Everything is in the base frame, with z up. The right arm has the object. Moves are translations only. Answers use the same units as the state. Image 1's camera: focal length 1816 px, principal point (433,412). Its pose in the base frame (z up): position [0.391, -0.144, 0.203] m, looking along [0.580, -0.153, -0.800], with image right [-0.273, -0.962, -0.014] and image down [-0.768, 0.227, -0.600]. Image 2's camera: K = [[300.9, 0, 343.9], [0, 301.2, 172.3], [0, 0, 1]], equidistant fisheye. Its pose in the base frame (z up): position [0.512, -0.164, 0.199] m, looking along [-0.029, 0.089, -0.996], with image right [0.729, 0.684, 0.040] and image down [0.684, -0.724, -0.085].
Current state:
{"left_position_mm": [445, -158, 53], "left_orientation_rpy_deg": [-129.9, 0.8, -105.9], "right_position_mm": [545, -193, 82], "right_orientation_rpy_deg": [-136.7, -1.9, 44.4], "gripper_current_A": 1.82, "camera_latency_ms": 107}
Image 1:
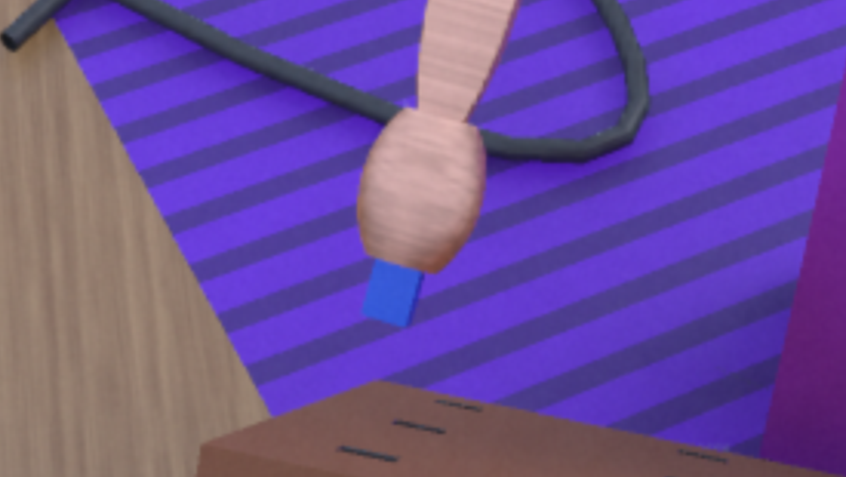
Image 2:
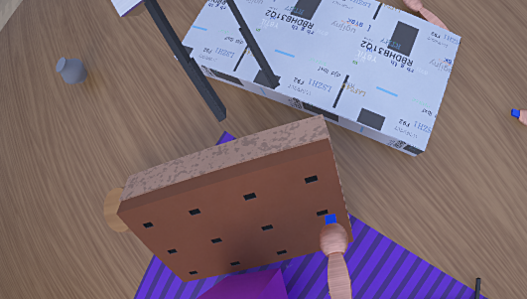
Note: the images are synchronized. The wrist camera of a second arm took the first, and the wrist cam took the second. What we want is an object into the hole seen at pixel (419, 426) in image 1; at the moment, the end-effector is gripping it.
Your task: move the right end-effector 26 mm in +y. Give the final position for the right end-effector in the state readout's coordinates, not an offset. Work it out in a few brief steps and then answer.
Now at [545, -193, 82]
Move by [0, 26, 0]
x: 545 + 0 = 545
y: -193 + 26 = -167
z: 82 + 0 = 82
=> [545, -167, 82]
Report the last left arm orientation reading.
[-129.9, 0.8, -105.9]
